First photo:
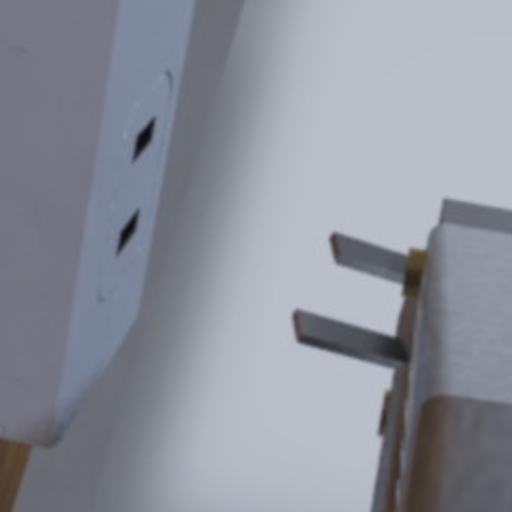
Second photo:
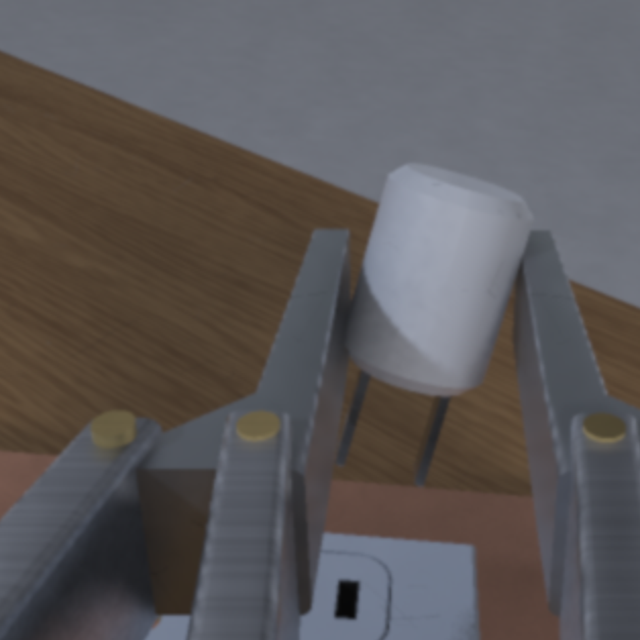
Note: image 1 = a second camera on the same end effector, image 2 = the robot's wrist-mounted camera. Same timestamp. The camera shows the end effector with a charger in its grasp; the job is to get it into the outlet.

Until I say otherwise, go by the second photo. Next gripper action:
Tilt the charger's back end 11° to the left and 15° toward the viewer, pivoting on its tip. Move the charger 9.3 mm to the left and 3.4 mm toward the viewer. Then push it straight in.
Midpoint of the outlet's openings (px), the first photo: x=136, y=186
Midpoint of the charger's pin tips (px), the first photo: x=313, y=286
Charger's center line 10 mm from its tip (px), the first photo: x=381, y=306
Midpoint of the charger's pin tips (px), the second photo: x=378, y=468
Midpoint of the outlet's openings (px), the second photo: x=308, y=596
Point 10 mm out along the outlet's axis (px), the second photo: x=312, y=548
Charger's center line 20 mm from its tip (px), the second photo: x=414, y=349
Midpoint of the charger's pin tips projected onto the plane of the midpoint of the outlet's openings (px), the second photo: x=366, y=584
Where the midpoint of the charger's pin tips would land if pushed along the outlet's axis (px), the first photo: x=133, y=240
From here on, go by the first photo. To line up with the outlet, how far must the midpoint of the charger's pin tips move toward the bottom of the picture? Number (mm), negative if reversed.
-6.7
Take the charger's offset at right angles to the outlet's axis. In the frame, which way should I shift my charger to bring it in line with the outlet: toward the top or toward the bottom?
top
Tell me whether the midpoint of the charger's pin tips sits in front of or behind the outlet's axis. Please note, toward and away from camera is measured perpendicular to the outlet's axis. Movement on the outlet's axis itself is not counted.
Behind
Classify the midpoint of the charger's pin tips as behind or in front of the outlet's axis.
Behind
